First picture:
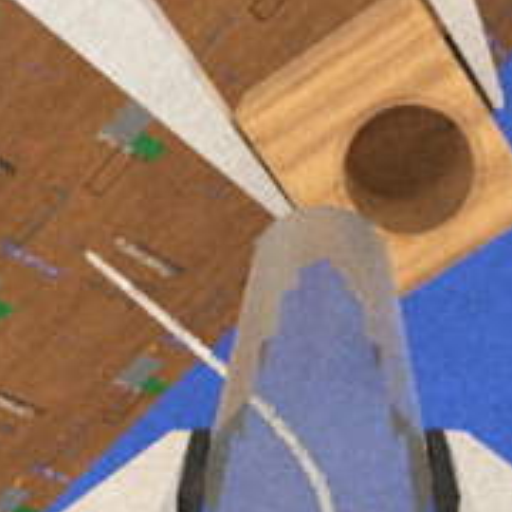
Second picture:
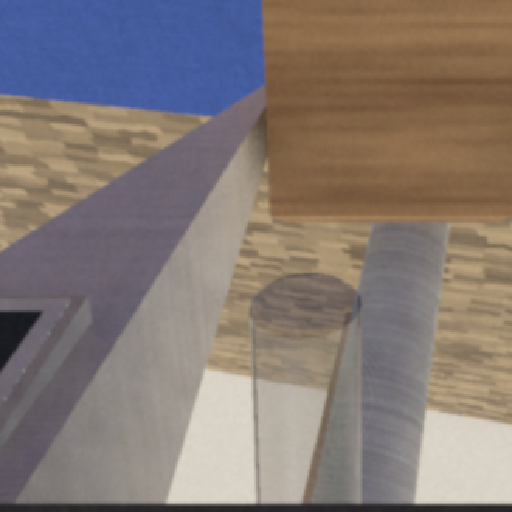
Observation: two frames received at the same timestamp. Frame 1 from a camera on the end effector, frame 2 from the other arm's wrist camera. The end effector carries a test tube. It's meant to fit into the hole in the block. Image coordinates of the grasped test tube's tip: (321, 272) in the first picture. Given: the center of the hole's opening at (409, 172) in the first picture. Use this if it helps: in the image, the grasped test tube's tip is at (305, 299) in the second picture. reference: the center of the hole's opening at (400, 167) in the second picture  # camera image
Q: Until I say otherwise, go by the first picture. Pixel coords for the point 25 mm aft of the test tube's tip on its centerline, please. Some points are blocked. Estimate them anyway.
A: (320, 318)
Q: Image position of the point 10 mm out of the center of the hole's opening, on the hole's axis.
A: (413, 182)
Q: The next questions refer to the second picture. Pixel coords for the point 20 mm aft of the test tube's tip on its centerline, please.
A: (307, 386)
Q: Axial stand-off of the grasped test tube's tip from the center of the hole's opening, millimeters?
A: 29 mm
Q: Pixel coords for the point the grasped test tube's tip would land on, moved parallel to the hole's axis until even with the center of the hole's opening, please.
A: (302, 166)
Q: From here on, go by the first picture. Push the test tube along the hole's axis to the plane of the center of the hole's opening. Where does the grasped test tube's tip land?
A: (321, 233)
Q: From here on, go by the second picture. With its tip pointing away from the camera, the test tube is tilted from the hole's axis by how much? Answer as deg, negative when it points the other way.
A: 0
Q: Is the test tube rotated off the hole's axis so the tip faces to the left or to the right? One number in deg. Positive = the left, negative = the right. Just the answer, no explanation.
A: -1
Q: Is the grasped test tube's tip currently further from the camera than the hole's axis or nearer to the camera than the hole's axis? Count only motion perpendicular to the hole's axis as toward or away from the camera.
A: Further
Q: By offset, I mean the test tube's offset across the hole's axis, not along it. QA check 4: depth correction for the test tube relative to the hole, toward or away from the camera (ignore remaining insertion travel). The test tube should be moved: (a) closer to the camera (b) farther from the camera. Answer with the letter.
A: a
